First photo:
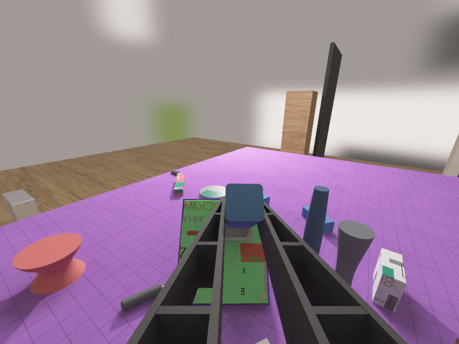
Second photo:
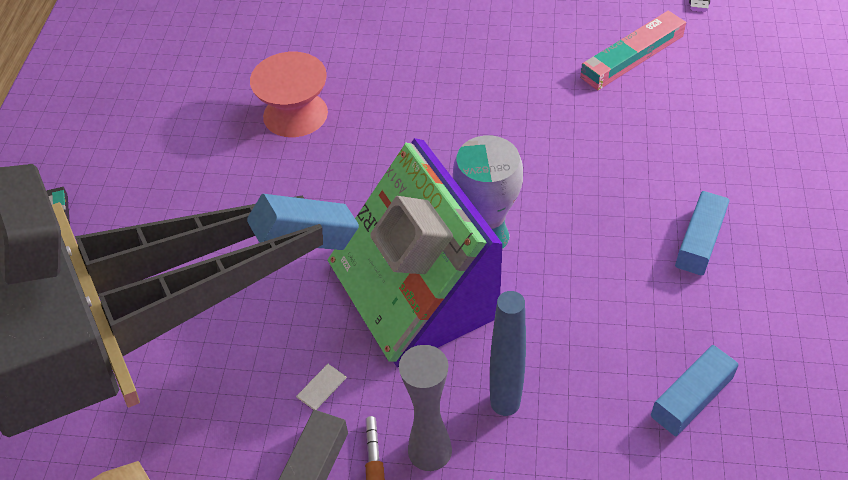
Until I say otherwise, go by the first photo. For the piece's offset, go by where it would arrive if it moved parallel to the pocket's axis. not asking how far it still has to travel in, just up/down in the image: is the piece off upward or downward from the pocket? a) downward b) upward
b
